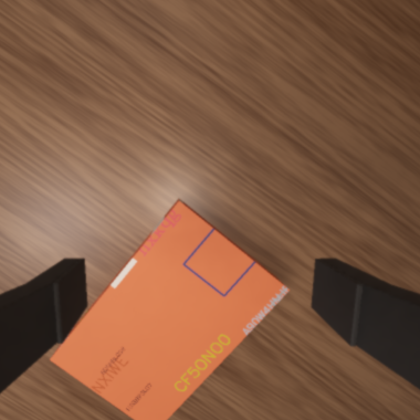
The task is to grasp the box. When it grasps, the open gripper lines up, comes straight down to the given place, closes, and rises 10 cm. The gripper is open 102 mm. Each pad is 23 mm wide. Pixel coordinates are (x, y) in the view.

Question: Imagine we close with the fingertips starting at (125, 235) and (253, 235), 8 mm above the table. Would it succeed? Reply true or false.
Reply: false
